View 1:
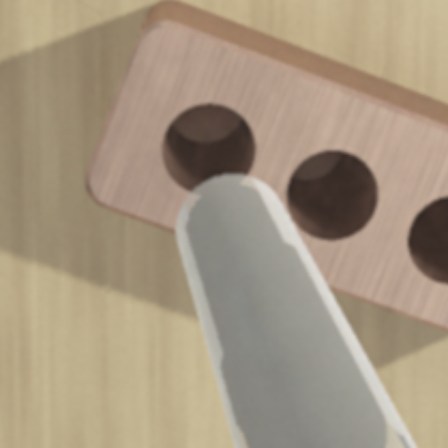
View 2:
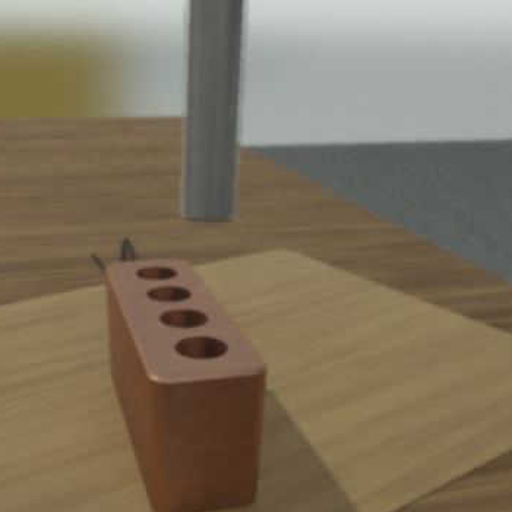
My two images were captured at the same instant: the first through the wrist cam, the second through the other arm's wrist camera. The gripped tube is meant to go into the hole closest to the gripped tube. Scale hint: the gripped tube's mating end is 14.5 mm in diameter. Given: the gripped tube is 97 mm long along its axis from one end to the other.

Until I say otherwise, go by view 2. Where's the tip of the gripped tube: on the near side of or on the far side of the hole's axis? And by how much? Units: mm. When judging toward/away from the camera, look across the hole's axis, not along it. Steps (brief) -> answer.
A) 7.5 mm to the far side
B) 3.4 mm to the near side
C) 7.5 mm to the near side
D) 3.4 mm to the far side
Tip at (208, 219), hole at (201, 347)
Gap along the axis ≈ 34.3 mm
Pushed straight in, it lands at (204, 342)
Its miss has a component of 5.1 px to the far side
Scale that way ≈ 1.49 px/mm
Offset = 5.1 / 1.49 = 3.4 mm
Answer: D
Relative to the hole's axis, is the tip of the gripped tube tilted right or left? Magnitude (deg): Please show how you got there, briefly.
Tip at (208, 219)
30 mm back along its center line: (213, 89)
If it were straight, that would be at (212, 89)
The difference has a component of 1.3 px right
At about 4.24 px/mm, that's 1.3 / 4.24 = 0.3 mm
Its back end leans asin(0.3 / 30) = 1° that way, so its tip points left
Answer: 1° left
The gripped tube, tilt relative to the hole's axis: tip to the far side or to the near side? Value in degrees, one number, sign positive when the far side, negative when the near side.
-8
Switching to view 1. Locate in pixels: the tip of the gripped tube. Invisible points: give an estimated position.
(230, 224)
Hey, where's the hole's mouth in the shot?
(209, 149)
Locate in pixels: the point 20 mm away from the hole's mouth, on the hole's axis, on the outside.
(211, 178)
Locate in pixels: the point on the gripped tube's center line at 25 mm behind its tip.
(263, 304)
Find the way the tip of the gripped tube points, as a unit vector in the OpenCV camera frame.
[-0.18, -0.21, 0.96]
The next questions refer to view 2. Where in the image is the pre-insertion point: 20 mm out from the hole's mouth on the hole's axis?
(203, 278)
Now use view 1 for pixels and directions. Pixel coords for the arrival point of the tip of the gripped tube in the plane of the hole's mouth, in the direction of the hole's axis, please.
(222, 166)
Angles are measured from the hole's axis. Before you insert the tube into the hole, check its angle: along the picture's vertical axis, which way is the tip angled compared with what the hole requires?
Up
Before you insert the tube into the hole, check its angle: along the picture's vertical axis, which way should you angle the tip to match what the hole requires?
Down
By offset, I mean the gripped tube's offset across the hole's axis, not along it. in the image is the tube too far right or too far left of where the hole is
too far right
